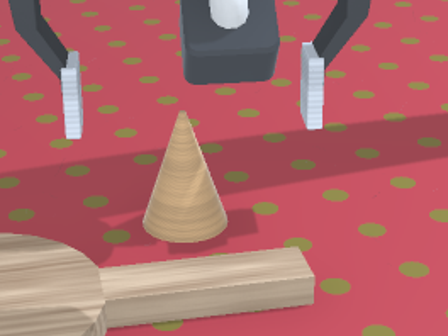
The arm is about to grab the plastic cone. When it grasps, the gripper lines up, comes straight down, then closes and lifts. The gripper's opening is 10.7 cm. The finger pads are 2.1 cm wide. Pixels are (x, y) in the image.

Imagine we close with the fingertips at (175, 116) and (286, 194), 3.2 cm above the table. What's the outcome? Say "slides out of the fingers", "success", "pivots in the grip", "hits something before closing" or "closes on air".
closes on air
